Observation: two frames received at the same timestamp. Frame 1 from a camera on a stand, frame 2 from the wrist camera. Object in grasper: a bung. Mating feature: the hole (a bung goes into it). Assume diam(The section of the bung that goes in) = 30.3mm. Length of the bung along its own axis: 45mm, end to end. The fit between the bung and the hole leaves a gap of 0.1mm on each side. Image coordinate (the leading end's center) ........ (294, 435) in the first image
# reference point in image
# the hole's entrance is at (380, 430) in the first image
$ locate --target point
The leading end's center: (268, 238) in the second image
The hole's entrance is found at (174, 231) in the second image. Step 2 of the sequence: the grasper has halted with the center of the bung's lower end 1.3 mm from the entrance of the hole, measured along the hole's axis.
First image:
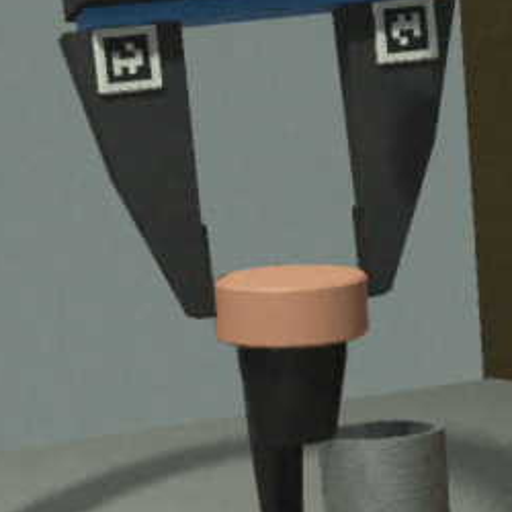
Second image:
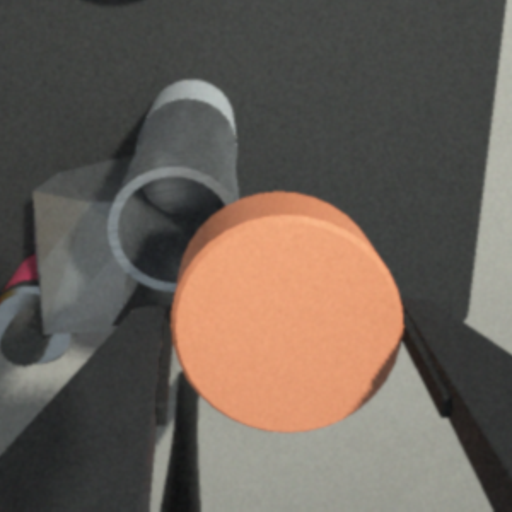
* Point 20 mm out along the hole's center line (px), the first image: (375, 360)
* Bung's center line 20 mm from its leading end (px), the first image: (292, 365)
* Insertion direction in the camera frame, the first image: [0.10, 0.98, 0.15]
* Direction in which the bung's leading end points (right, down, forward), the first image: [0.06, 0.97, 0.24]
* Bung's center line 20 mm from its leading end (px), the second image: (274, 270)
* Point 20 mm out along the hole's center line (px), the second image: (169, 269)
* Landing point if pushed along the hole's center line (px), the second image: (267, 236)
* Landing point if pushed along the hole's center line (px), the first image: (295, 439)
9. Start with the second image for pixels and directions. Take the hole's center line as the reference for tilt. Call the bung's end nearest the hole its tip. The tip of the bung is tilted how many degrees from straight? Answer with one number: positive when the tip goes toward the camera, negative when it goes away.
-6°
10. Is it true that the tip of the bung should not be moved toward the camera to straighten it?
No
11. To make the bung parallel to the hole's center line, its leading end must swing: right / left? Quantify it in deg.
1° left
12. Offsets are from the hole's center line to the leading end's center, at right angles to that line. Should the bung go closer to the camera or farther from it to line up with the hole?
Closer
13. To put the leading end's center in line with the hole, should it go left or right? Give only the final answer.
Left
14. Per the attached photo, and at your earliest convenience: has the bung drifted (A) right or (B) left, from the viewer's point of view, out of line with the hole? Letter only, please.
A
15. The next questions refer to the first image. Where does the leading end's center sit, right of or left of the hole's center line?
Left
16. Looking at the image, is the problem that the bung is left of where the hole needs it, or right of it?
It's left of it.
